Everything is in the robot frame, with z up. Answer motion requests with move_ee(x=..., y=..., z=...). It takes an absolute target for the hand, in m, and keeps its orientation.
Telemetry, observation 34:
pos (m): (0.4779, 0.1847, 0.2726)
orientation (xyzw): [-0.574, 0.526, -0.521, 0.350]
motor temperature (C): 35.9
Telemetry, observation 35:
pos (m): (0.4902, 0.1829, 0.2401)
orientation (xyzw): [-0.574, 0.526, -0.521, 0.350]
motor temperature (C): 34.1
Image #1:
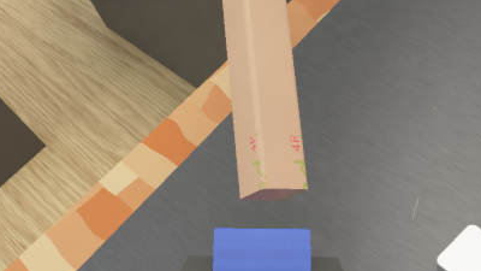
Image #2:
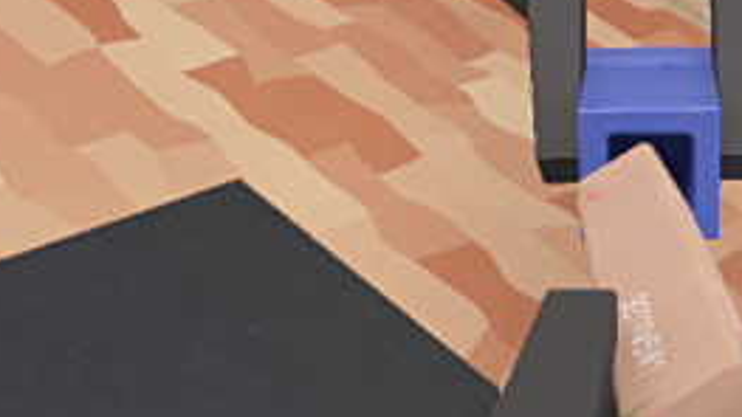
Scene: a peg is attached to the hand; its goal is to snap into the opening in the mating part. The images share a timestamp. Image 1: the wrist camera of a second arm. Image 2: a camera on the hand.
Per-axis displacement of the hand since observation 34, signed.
(0.0123, -0.0018, -0.0325)
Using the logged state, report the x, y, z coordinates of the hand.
(0.4902, 0.1829, 0.2401)
